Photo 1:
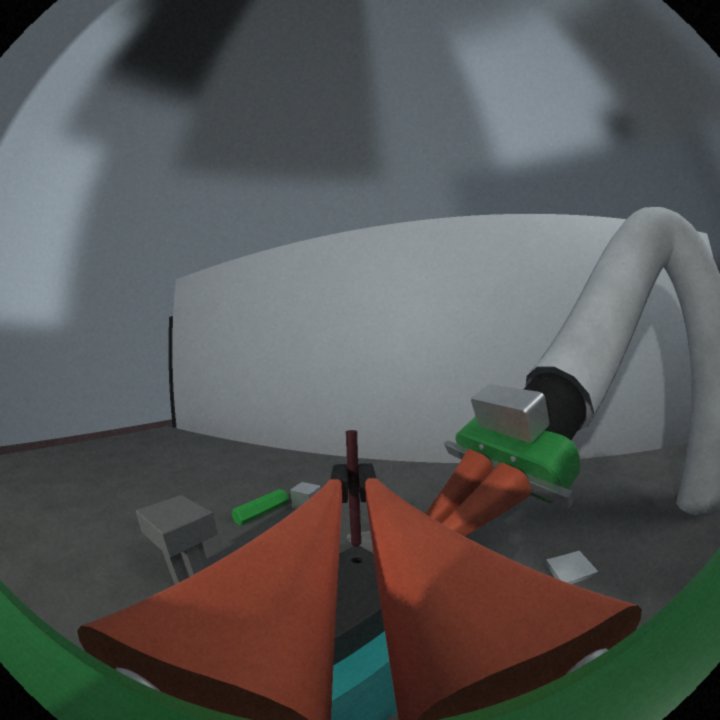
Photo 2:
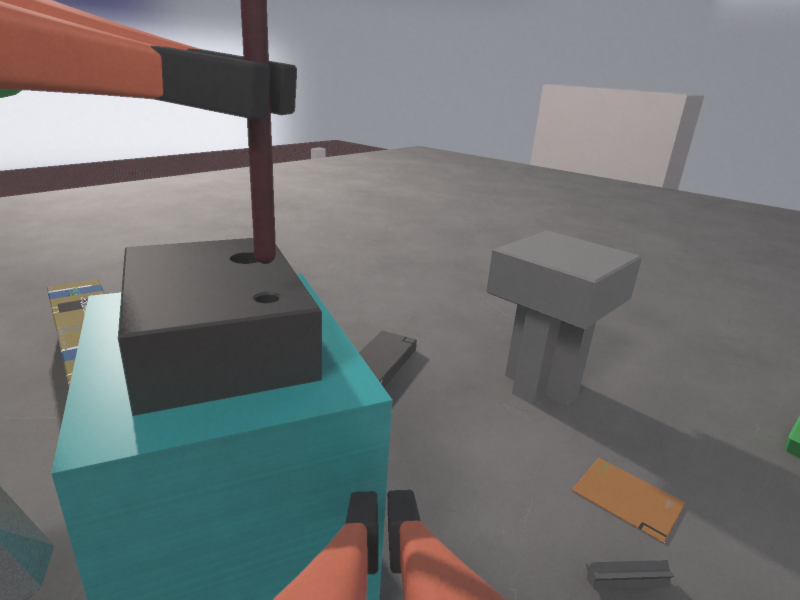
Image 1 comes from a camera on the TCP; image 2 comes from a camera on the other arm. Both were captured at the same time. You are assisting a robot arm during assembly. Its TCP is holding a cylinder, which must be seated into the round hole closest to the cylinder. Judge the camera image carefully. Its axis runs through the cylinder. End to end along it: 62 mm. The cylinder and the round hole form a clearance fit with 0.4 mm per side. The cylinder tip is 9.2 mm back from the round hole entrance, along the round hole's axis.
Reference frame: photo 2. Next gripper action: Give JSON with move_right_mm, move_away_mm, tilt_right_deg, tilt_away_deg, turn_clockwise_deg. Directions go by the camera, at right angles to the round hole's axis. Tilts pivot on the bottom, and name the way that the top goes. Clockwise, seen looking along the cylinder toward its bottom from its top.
{"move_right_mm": 0.0, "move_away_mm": 0.0, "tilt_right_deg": 0, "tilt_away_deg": 0, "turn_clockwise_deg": 0}
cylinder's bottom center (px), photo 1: (356, 545)
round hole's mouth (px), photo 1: (357, 559)
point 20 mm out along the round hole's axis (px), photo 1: (355, 528)
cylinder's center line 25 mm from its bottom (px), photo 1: (354, 504)
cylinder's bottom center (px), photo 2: (265, 263)
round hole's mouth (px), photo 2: (267, 297)
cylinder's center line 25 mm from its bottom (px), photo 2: (260, 158)
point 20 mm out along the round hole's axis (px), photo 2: (263, 219)
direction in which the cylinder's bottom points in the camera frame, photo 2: [-0.06, 0.91, 0.41]
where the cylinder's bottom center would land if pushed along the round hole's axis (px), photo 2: (267, 297)
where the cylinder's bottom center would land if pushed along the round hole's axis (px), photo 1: (357, 559)
